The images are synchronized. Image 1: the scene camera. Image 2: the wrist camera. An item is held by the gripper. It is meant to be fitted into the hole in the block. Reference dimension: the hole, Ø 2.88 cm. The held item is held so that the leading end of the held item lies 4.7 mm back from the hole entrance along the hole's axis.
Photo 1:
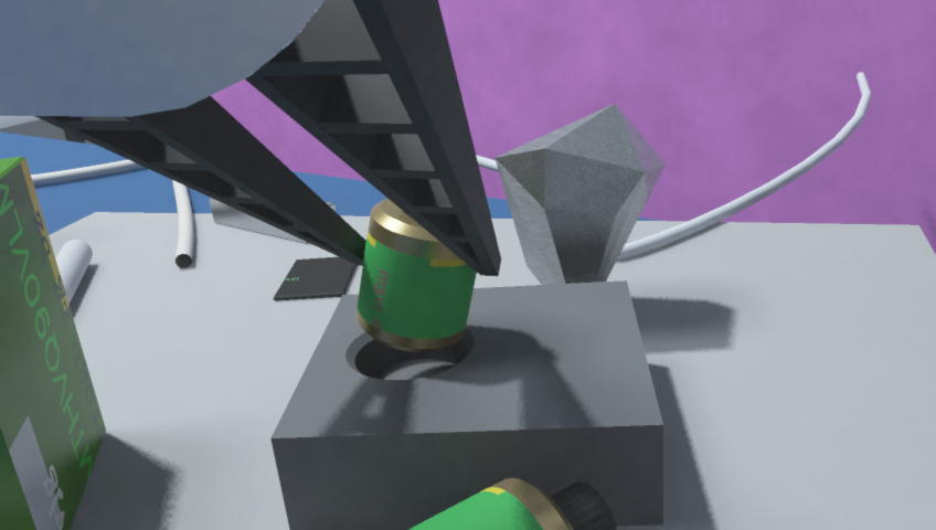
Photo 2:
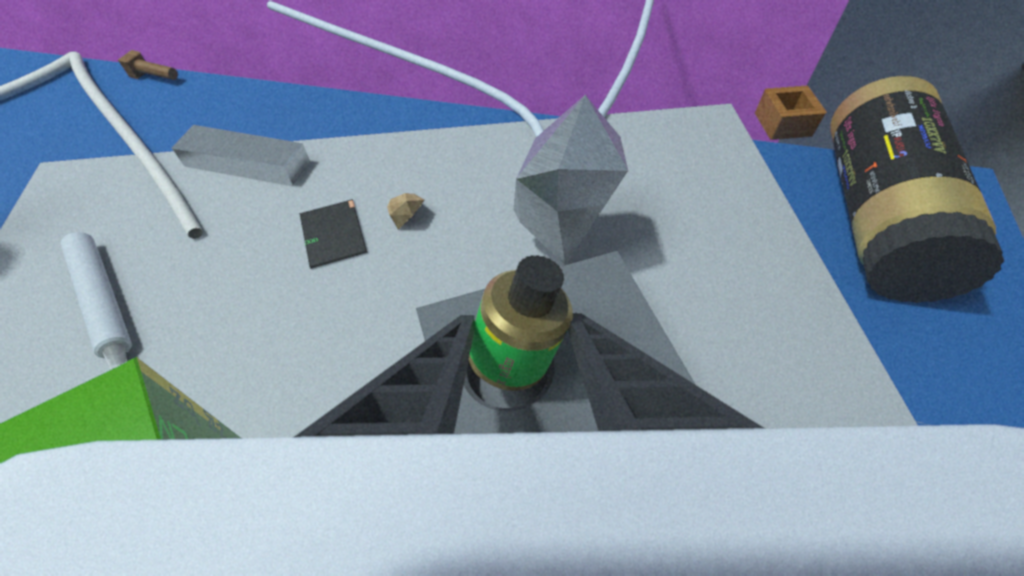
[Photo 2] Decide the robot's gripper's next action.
Swing the item's rear end 14° to the left and 5° nearer to the camera, pivoting on its lower end. Move the item 0.001 m nearer to the camera. Then guide it straight in.
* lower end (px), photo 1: (409, 328)
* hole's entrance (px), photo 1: (410, 346)
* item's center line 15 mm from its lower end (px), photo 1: (418, 275)
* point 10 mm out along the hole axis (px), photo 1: (405, 311)
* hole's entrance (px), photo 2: (507, 366)
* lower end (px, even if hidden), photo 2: (507, 357)
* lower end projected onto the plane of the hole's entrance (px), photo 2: (507, 364)
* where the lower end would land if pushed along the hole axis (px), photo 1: (411, 345)
